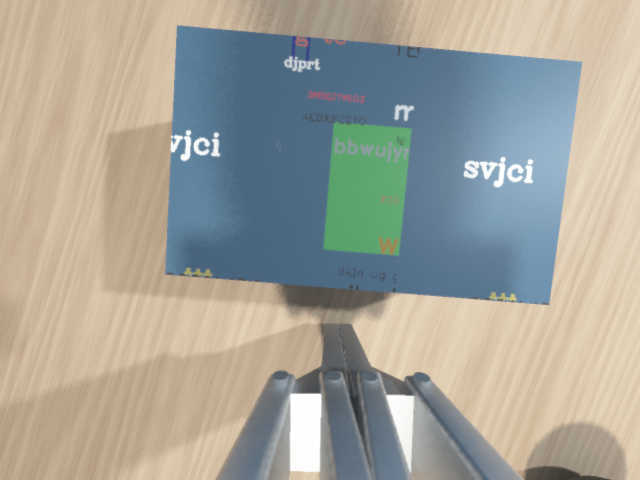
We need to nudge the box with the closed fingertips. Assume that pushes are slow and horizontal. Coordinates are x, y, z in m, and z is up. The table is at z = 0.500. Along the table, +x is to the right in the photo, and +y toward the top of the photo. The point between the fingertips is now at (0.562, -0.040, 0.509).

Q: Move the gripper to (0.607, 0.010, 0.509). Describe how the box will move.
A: It slides, and turns counterclockwise by about 25° (seen from above).
